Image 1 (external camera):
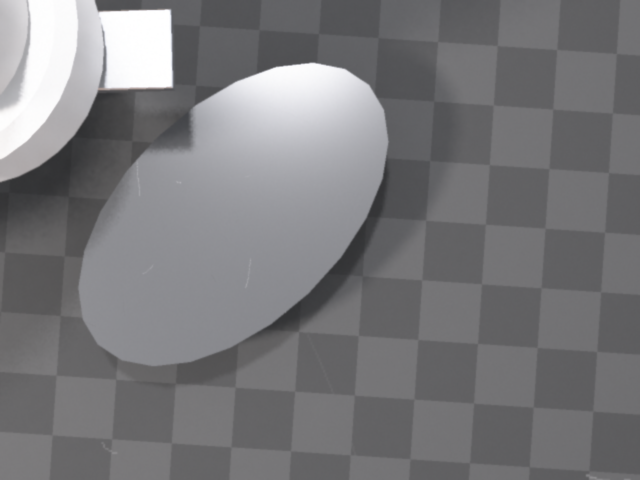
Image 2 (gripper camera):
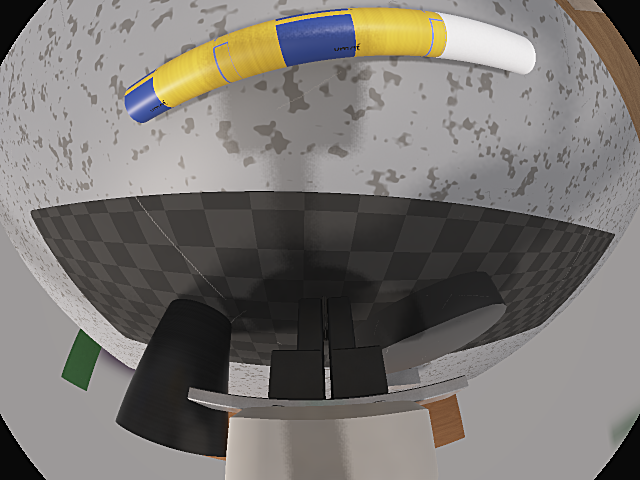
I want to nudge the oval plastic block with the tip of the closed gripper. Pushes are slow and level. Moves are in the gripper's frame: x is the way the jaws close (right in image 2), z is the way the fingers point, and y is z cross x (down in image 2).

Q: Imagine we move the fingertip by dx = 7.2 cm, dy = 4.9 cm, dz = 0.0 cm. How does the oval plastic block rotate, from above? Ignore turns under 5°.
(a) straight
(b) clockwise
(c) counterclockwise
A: a

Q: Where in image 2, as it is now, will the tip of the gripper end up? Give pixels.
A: [419, 330]

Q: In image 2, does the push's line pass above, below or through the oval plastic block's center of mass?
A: Through it
